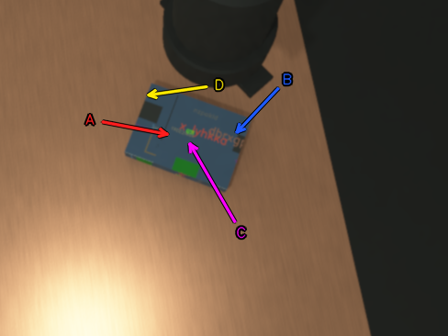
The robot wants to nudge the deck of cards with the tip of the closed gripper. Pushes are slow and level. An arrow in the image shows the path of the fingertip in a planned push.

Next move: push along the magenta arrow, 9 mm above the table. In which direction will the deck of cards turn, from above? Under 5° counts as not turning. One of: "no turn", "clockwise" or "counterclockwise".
counterclockwise
